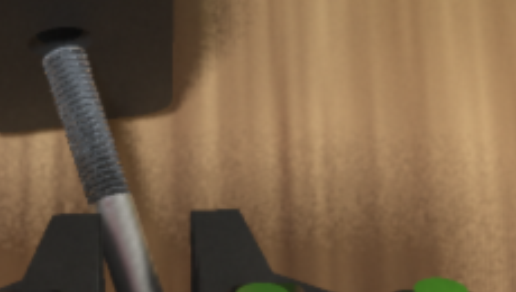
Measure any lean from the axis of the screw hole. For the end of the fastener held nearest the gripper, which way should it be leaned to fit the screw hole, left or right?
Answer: left

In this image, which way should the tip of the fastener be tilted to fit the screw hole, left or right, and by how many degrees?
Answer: Right, 10 degrees

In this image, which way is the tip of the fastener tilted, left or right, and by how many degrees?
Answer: Left, 10 degrees
